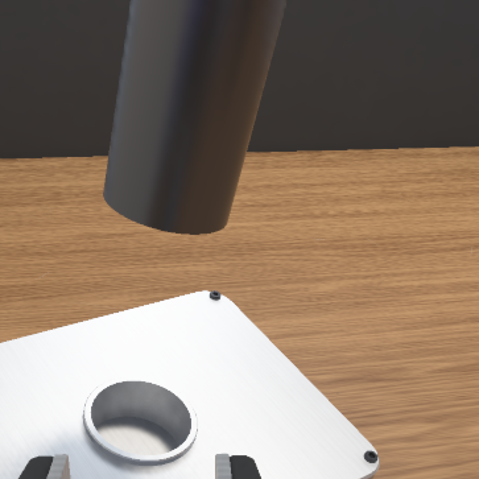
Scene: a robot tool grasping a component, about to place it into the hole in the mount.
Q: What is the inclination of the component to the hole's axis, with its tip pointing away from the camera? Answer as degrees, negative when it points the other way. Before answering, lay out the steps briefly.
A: If it were straight, the component would be seen about 61° from end-on
It's seen about 69° from end-on
Its tail end leans 69 - 61 = 8° further from the camera, so its tip points nearer to the camera
Final answer: -8

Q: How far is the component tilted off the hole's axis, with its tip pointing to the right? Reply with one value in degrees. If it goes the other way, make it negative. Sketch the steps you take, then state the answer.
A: Tip at [166, 205]
30 mm back along its center line: [196, 59]
If it were straight, that would be at [194, 66]
The difference has a component of 0.3 px to the right
At about 5.04 px/mm, that's 0.3 / 5.04 = 0.1 mm
Its tail end leans asin(0.1 / 30) = 0° that way
Final answer: 0

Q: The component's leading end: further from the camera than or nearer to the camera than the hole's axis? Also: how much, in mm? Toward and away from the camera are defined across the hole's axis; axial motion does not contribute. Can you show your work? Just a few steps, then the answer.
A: Tip at [166, 205], hole at [141, 416]
Gap along the axis ≈ 66.9 mm
Pushed straight in, it lands at [125, 407]
Its miss has a component of 5.7 px further from the camera
Scale that way ≈ 2.36 px/mm
Offset = 5.7 / 2.36 = 2.4 mm
Final answer: further, 2.4 mm

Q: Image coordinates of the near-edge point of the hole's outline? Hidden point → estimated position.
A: [134, 453]

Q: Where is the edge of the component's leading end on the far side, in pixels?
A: [171, 183]

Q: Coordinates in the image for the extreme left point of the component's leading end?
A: [103, 190]

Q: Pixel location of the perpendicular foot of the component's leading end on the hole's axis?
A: [187, 216]

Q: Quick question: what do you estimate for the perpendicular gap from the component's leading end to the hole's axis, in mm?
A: 5.8 mm
